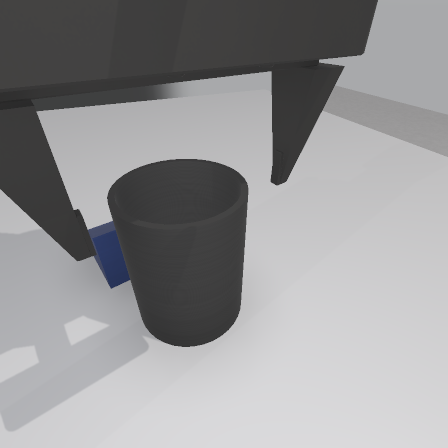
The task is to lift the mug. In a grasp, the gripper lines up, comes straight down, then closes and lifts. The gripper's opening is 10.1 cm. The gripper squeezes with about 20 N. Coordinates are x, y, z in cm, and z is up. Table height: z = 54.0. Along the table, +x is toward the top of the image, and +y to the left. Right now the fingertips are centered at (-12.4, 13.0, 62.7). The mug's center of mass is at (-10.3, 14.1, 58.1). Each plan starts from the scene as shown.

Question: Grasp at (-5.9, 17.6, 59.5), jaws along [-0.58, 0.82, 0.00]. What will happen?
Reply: The fingers miss it, and close on air.

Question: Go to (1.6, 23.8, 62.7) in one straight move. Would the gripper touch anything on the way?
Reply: No

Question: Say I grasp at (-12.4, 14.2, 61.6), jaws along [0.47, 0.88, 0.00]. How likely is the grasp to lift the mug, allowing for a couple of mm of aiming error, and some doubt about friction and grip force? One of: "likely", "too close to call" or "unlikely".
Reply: too close to call

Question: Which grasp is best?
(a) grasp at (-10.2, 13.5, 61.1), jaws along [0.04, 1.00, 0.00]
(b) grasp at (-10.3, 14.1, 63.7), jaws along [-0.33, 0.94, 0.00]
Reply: (a)

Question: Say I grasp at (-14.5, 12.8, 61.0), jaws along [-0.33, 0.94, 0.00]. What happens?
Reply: A finger catches its edge, and pushes it aside.

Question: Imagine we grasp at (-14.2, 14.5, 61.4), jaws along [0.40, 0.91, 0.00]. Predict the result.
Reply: It slips out as the fingers close.
